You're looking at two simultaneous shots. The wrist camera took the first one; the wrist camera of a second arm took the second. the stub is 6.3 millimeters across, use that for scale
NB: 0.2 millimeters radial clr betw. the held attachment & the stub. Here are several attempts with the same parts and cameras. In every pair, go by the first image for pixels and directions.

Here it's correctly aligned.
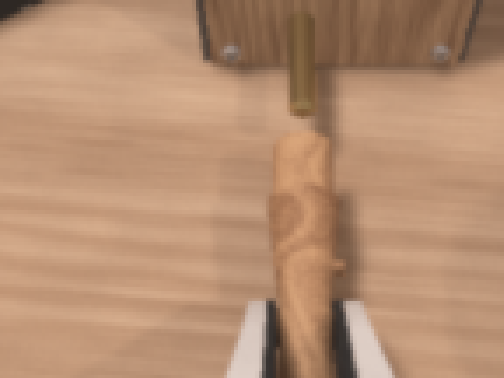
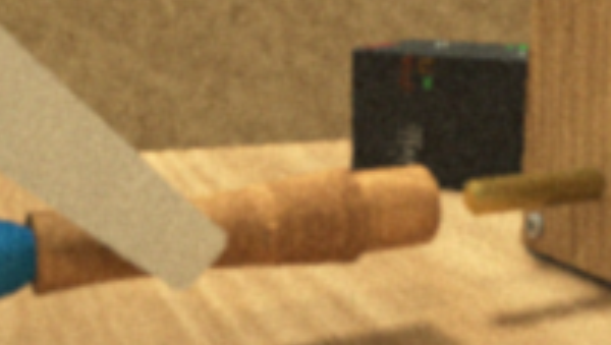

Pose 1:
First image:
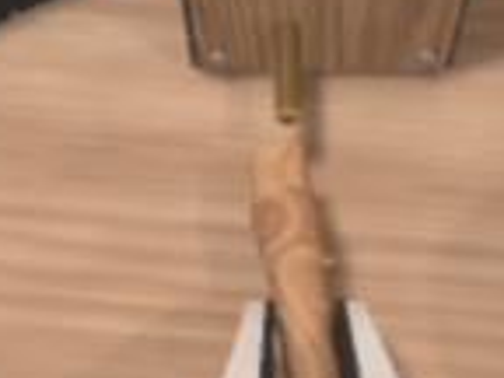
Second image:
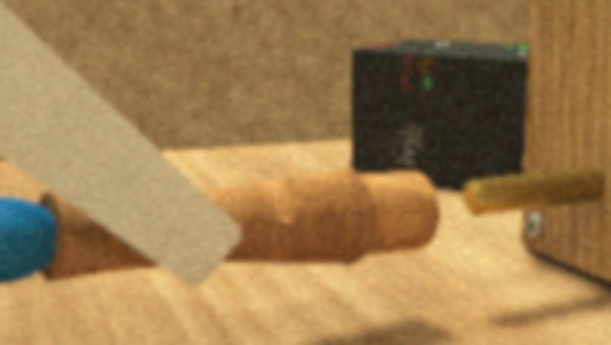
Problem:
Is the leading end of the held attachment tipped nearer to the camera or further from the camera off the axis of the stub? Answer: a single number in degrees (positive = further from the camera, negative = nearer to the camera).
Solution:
5
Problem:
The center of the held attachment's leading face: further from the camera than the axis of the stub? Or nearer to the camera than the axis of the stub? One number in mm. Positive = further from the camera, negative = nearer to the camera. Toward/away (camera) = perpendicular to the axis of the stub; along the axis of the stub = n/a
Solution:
1.6
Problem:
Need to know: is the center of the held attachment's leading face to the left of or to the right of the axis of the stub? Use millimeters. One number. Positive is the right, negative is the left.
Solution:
-2.3
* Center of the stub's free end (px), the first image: (287,120)
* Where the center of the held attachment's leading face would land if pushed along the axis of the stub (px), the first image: (277,124)

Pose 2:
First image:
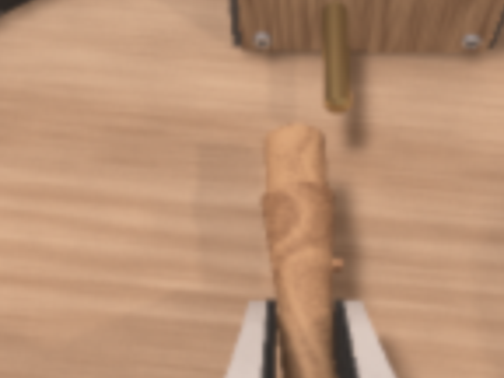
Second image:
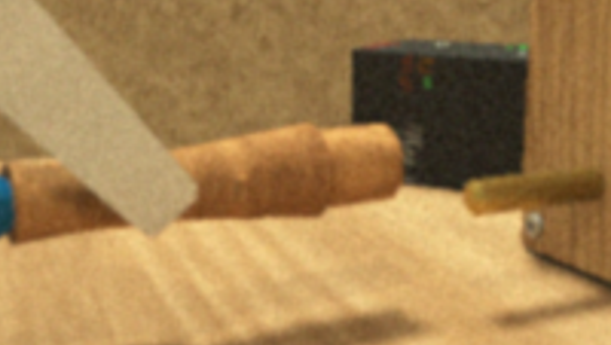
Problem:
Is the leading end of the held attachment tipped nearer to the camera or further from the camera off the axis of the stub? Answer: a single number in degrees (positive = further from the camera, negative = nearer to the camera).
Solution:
0
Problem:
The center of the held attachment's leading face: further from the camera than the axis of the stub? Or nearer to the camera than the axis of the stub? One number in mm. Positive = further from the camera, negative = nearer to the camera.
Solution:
-6.0
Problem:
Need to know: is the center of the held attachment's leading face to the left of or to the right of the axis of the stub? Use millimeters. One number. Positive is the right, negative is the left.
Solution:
-9.7
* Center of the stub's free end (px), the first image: (337,109)
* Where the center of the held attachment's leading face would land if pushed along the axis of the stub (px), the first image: (294,96)

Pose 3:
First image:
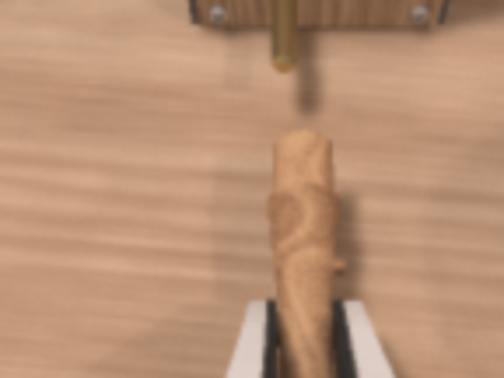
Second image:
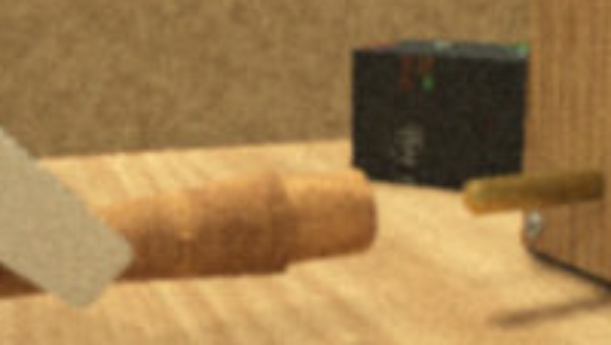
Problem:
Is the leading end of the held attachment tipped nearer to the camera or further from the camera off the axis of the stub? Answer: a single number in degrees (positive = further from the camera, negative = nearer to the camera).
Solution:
0
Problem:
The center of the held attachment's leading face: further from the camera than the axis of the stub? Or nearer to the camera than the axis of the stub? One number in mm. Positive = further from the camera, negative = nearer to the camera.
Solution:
-1.5
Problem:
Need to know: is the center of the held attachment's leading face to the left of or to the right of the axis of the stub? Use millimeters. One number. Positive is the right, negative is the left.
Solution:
4.0
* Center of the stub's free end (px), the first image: (284,68)
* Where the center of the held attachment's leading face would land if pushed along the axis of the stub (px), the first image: (301,63)

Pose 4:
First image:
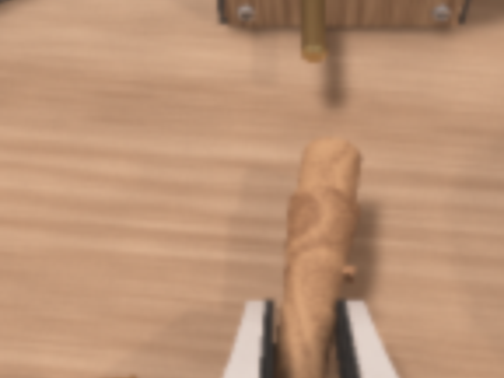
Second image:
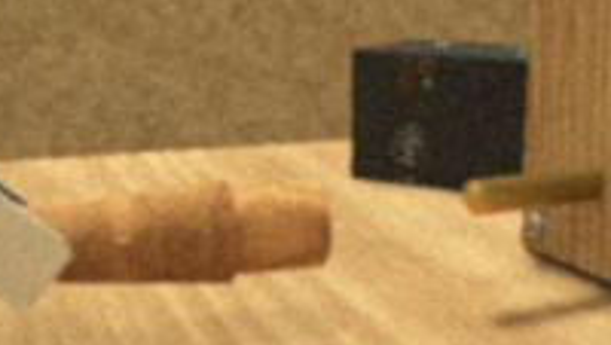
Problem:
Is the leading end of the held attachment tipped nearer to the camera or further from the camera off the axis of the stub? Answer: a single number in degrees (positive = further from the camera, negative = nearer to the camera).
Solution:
1
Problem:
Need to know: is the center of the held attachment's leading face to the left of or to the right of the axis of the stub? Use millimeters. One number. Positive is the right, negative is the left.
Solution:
3.6
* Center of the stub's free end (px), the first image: (313,57)
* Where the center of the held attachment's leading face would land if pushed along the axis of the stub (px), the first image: (328,57)

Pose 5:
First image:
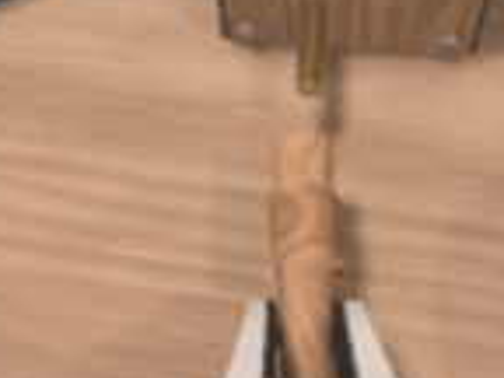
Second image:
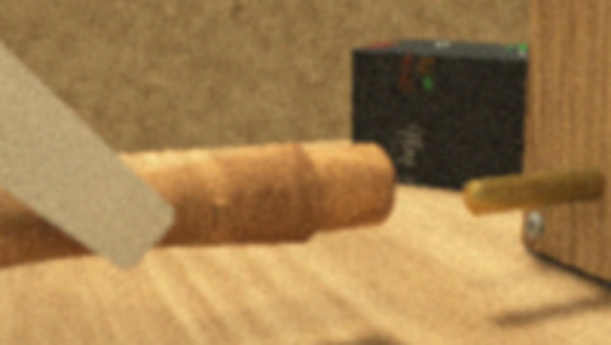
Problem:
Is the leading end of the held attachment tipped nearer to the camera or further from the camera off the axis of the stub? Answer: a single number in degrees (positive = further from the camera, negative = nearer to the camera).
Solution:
1
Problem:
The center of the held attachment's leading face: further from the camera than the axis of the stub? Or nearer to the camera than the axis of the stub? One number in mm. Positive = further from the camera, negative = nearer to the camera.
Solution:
-4.4
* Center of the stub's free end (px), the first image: (308,93)
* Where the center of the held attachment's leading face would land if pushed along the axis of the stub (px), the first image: (308,81)
